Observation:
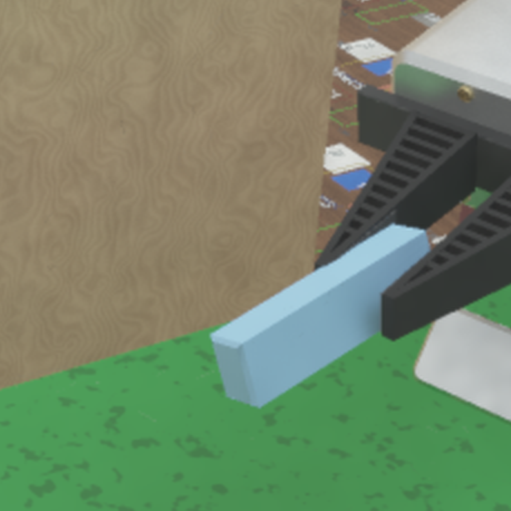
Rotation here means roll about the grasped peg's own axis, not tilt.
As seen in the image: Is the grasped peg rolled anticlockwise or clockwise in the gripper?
anticlockwise
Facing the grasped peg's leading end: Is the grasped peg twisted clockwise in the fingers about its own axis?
no
